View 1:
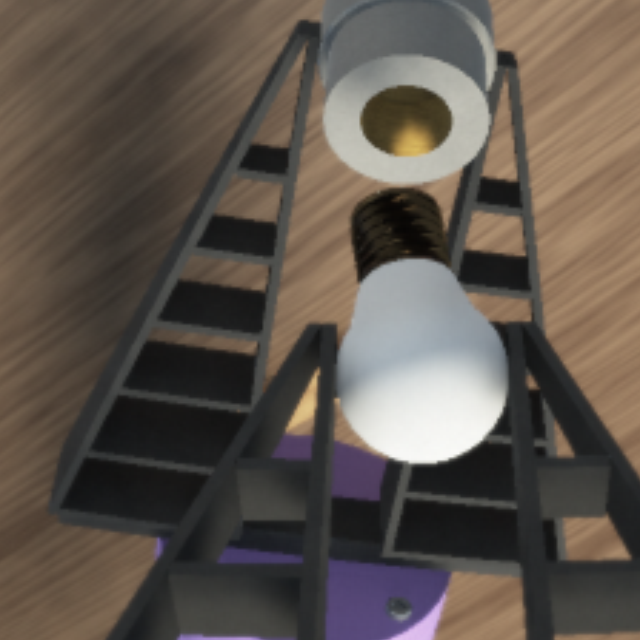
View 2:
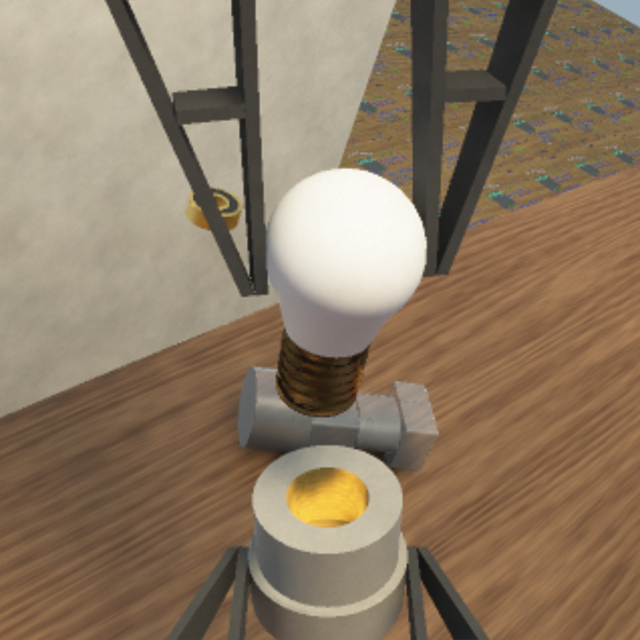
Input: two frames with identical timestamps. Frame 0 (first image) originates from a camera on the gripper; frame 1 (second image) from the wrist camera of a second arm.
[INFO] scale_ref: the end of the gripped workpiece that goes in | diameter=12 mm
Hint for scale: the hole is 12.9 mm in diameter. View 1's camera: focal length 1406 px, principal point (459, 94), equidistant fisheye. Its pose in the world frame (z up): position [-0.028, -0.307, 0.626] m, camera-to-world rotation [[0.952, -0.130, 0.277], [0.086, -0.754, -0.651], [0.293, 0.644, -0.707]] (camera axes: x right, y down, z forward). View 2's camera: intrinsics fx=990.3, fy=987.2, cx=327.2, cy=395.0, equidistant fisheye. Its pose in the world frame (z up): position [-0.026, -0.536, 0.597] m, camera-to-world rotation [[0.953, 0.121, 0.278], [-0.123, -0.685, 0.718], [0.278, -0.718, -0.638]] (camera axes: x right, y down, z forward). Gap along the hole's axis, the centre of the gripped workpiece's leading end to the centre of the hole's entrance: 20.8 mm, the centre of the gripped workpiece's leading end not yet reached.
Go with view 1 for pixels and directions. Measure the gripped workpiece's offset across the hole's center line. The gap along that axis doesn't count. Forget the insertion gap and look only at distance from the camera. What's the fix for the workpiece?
Move it away from the camera.
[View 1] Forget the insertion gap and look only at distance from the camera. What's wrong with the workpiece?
Too close to the camera.
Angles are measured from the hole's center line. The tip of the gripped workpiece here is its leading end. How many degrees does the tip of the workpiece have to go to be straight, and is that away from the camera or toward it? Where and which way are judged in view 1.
7°, away from the camera
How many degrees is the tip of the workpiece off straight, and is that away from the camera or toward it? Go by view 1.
7°, toward the camera
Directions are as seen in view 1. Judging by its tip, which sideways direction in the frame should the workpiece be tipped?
Right
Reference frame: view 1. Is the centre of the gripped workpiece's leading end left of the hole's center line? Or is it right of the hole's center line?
left
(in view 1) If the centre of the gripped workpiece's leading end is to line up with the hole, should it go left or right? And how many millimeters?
1 mm right
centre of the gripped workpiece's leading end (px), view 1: (395, 215)
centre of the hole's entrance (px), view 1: (406, 121)
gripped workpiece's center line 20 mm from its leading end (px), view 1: (416, 342)
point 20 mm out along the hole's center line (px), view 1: (406, 219)
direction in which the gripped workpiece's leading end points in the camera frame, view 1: [-0.15, -0.70, 0.70]
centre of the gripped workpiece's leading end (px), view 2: (316, 388)
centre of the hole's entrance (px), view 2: (327, 496)
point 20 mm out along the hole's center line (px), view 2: (327, 398)
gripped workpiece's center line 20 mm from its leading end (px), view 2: (338, 279)
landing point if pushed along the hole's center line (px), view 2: (317, 491)
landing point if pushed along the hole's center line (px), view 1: (396, 113)
